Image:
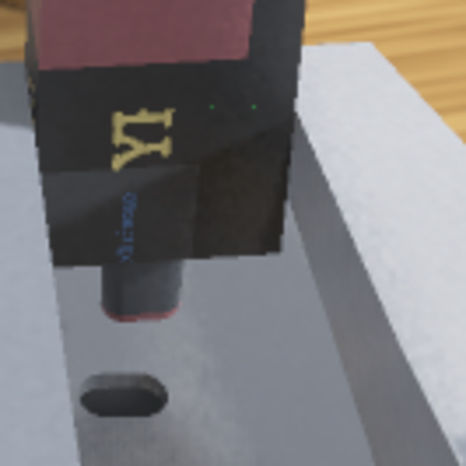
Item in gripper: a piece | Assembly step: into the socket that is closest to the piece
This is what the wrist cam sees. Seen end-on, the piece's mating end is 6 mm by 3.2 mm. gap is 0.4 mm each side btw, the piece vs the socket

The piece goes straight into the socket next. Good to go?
No. Tilt the piece's upper end 3.5 degrees right, pivoting on its tip. Move the piece 4.2 mm to the near side. Then slide it straight in.
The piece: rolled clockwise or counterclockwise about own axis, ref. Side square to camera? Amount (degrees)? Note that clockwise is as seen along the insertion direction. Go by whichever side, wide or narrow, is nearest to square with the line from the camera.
11.5 degrees counterclockwise
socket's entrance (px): (123, 394)
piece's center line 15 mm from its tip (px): (149, 157)
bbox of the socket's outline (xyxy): [78, 373, 168, 417]
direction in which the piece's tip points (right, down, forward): [0.01, 0.80, 0.59]
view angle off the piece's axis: 41.8 degrees
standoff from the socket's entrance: 5.4 mm
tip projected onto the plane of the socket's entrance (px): (132, 352)
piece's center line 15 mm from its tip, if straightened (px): (162, 158)
